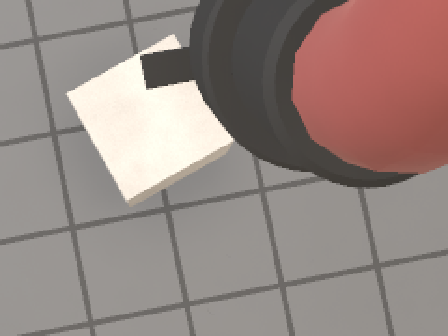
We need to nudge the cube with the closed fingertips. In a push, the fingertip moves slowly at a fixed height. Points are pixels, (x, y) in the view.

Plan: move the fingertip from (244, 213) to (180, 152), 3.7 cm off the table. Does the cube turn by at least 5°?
No
